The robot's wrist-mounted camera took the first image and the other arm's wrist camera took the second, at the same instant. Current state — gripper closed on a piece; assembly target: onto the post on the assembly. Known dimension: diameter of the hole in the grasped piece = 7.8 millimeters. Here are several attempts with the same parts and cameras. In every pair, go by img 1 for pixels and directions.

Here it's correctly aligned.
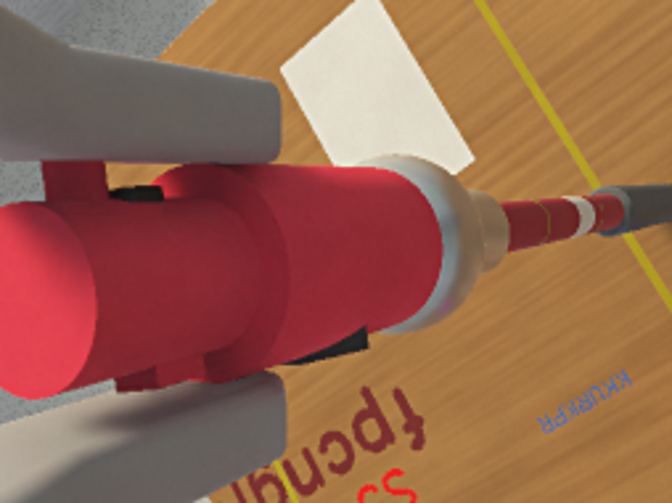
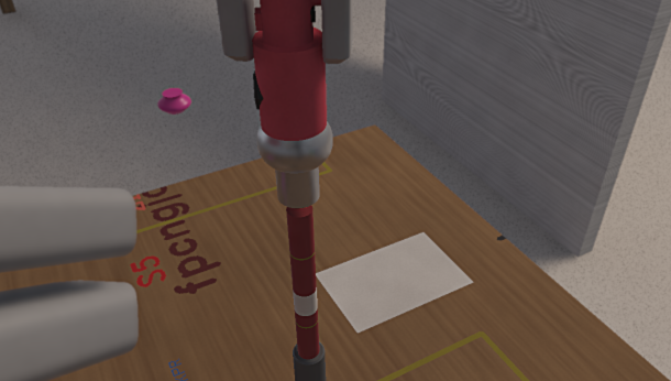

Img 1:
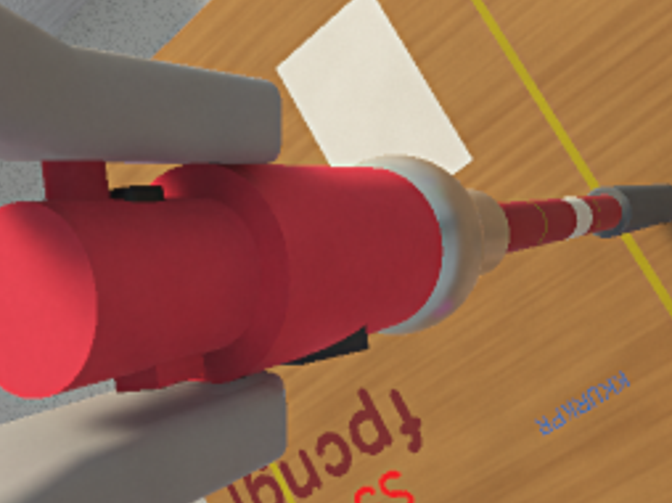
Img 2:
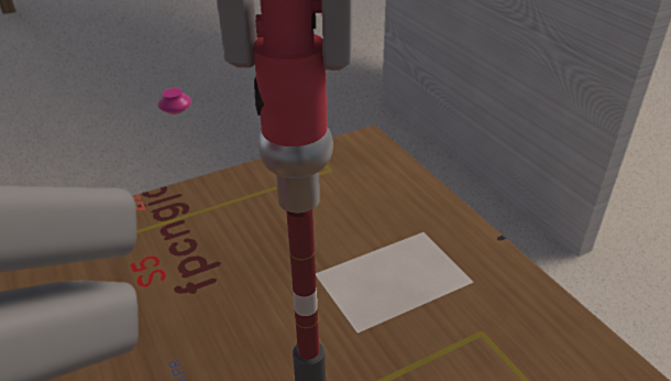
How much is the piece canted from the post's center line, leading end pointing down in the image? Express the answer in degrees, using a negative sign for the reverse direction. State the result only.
0
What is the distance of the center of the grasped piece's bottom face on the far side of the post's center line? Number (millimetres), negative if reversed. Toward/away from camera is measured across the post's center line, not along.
0.0
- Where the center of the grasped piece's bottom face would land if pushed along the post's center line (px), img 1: (479, 231)

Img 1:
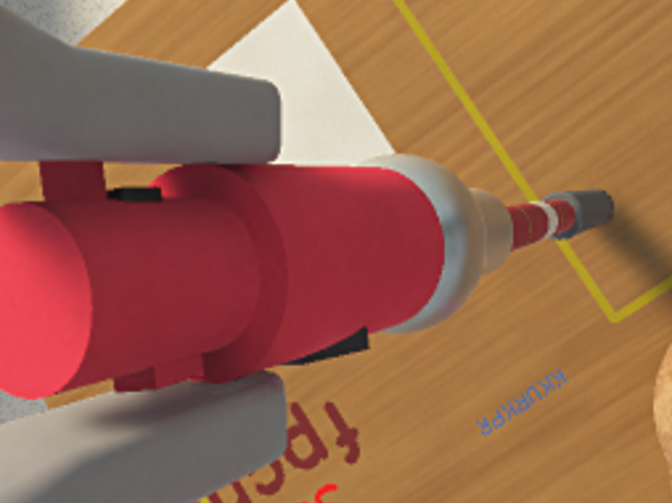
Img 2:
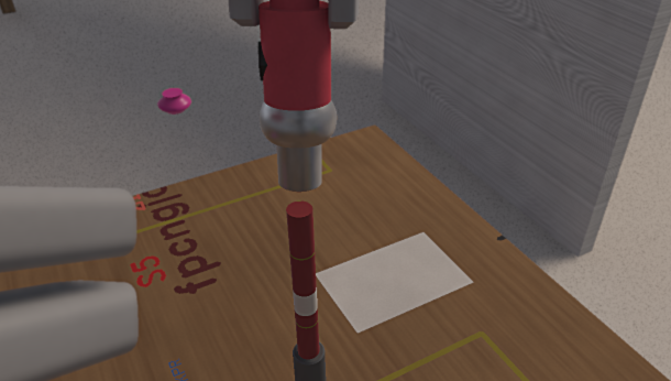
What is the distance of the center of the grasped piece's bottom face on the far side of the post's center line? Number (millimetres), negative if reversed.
-2.2
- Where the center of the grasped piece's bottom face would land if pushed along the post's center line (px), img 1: (495, 227)

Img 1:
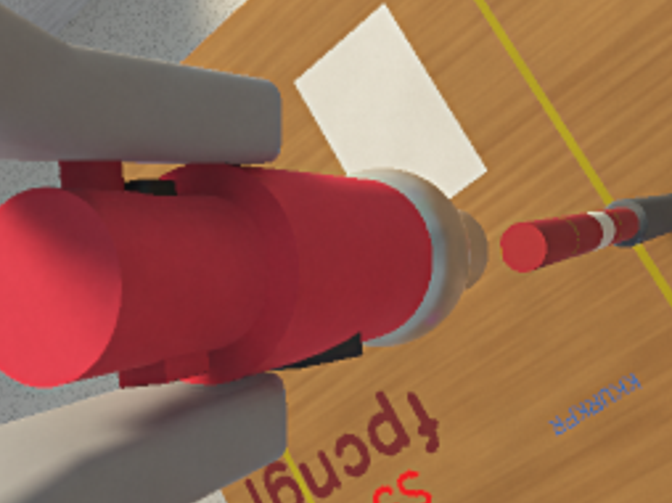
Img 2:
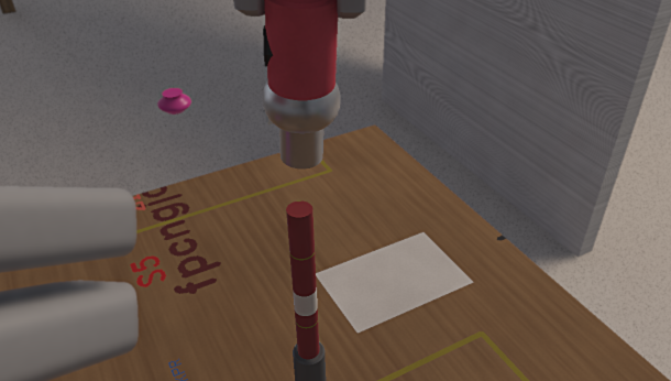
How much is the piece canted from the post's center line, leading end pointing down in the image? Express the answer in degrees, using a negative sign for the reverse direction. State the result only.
2
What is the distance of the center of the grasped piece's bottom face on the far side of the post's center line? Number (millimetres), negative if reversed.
4.8
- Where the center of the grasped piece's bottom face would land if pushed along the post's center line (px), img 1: (492, 242)
